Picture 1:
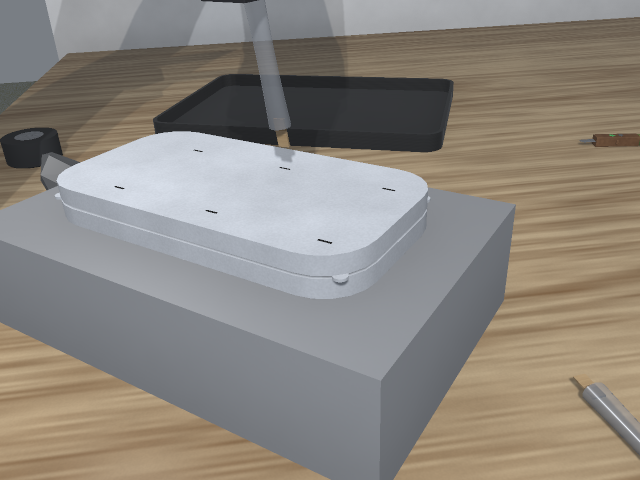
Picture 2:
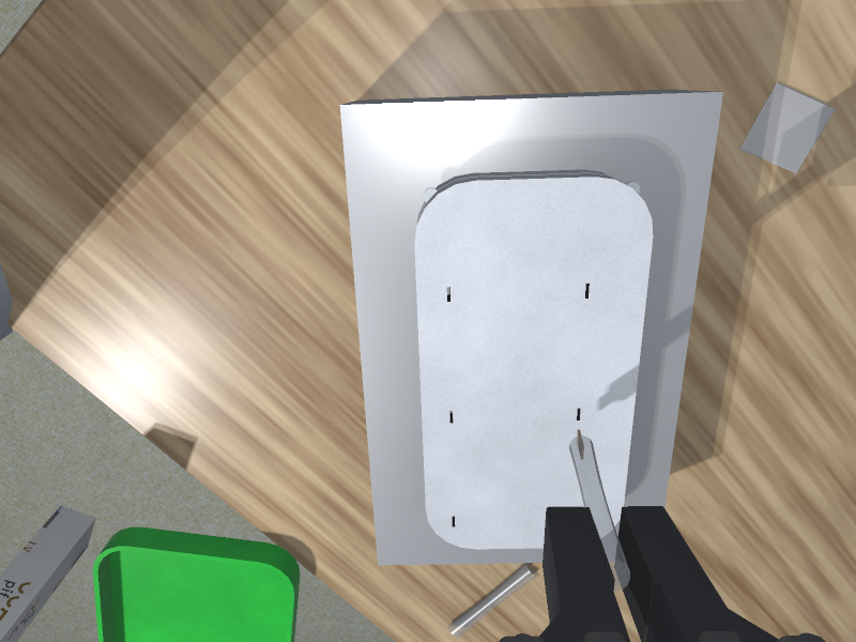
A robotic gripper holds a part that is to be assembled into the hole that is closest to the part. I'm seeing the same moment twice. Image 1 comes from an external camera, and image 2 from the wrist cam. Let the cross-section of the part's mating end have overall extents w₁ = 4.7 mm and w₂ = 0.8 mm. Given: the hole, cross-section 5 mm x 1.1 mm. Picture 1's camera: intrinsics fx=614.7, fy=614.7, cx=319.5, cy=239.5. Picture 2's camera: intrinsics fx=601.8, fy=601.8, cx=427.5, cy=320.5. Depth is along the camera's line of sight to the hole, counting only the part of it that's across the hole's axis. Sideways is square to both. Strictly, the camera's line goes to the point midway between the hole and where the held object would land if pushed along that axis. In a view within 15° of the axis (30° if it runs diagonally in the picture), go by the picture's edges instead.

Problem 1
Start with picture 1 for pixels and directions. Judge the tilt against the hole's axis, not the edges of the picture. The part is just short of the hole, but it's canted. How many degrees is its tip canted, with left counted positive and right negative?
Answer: -7°

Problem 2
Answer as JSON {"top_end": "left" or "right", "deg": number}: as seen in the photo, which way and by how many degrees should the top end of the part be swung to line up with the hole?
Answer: {"top_end": "right", "deg": 7}

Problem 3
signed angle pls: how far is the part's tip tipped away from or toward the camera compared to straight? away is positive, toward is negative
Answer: +2°

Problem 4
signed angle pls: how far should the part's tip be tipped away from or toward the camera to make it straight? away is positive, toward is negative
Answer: -2°

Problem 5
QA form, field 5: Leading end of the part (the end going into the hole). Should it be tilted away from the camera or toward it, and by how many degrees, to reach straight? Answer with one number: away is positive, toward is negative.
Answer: -2°

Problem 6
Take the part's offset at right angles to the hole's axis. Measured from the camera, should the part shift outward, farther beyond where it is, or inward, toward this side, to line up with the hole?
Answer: Outward

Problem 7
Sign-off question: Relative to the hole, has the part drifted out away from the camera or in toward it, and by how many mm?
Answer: In toward the camera, 2.9 mm
